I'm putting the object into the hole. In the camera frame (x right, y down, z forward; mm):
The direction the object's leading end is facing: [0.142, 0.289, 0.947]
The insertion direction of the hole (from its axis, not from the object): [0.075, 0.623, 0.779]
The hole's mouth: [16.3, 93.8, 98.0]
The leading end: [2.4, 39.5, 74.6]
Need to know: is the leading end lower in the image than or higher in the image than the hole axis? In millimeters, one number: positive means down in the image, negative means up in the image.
-27.7

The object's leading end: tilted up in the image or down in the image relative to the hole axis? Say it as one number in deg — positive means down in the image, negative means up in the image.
-21.5

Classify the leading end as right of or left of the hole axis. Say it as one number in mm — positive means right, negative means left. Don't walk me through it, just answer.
-9.9

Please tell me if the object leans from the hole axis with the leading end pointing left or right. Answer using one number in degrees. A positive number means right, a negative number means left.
4.1
